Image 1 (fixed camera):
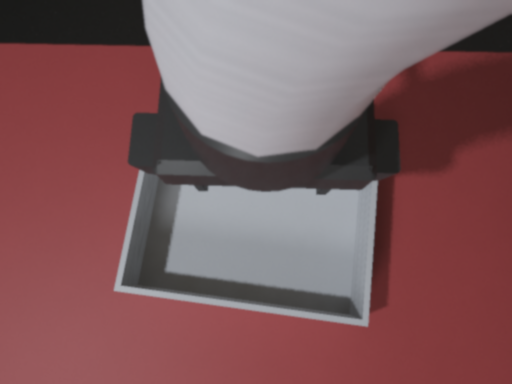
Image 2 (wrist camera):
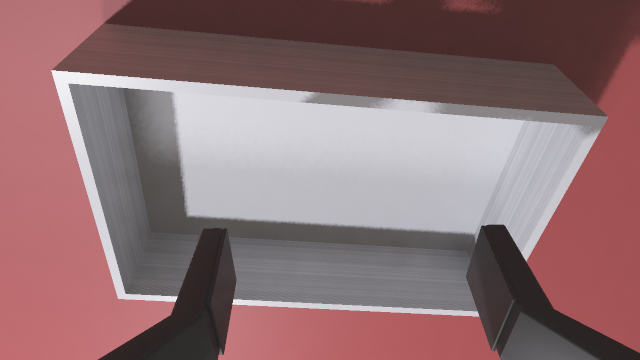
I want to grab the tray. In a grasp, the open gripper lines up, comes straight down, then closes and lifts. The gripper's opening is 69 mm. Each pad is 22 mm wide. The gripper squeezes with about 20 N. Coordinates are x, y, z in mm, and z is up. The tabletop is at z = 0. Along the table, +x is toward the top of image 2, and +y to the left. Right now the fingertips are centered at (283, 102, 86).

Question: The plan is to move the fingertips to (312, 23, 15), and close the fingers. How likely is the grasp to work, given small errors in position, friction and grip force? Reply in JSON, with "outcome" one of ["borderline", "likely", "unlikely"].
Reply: {"outcome": "unlikely"}

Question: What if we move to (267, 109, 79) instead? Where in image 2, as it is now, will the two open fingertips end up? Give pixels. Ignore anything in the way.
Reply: (218, 272) and (432, 269)

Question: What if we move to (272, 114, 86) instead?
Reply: (195, 280) and (424, 277)

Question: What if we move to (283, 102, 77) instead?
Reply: (236, 233) and (464, 230)

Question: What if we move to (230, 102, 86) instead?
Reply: (250, 355) and (441, 352)

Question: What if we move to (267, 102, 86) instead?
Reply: (238, 290) and (461, 287)

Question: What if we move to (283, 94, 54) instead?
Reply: (267, 185) and (468, 183)

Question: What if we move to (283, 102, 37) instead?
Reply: (250, 157) and (435, 155)
